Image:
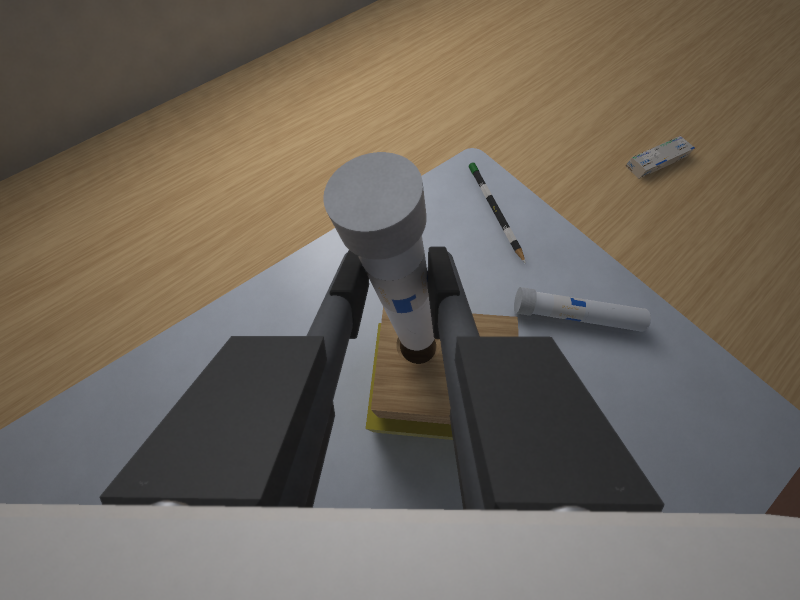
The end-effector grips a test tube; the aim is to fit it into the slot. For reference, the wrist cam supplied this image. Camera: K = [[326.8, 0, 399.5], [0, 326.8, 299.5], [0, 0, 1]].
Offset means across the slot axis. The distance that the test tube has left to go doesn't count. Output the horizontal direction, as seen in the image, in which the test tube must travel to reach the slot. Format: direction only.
right
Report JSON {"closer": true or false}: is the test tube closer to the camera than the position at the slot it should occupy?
{"closer": false}
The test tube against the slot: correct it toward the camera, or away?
toward the camera
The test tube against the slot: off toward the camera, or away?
away
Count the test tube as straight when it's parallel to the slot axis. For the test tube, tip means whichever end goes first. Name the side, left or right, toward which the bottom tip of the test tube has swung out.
right
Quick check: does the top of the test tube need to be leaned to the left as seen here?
No.
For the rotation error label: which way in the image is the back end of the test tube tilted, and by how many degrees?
Left, 7°
